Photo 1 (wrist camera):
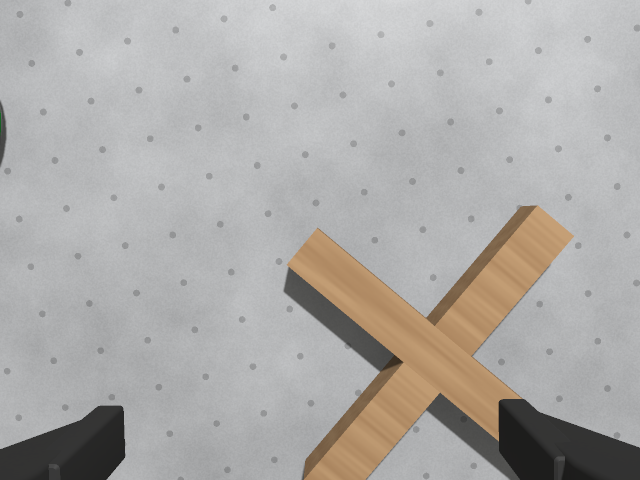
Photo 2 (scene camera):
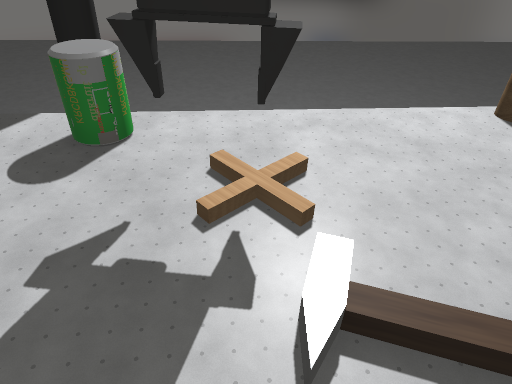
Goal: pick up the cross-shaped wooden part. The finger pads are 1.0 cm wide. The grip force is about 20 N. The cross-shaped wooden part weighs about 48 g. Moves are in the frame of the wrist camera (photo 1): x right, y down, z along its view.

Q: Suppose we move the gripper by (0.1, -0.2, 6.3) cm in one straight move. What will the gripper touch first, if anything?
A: Nothing

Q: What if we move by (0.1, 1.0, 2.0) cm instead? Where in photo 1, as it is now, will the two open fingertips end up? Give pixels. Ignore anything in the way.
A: (157, 441) and (478, 437)

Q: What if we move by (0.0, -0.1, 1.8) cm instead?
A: (150, 402) and (474, 397)

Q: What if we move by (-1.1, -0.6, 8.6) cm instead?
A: (177, 337) and (397, 333)
